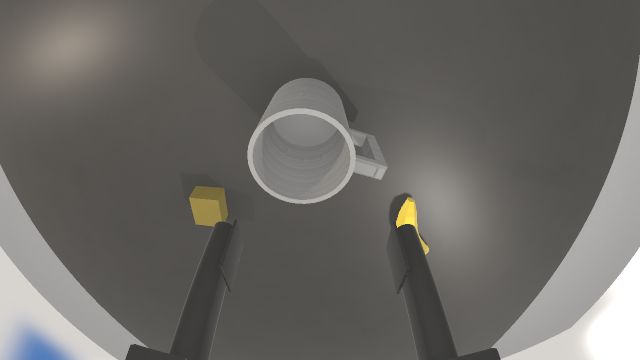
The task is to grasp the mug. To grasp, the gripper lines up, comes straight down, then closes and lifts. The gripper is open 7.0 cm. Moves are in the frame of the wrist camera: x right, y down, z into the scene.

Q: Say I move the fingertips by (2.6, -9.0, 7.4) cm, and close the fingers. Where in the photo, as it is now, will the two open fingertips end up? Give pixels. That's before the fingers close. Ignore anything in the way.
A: (305, 93) and (395, 97)

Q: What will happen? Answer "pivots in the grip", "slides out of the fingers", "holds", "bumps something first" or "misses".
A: bumps something first
